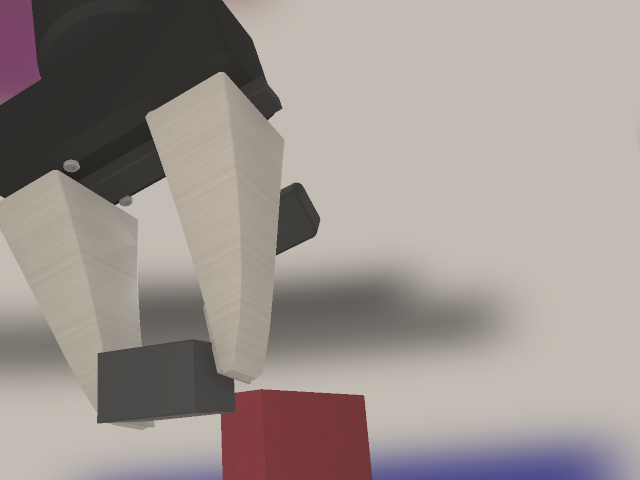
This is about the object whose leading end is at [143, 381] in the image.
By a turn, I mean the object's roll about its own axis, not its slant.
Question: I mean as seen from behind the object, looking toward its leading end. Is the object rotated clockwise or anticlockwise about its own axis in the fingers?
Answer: anticlockwise
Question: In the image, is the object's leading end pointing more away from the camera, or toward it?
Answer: toward
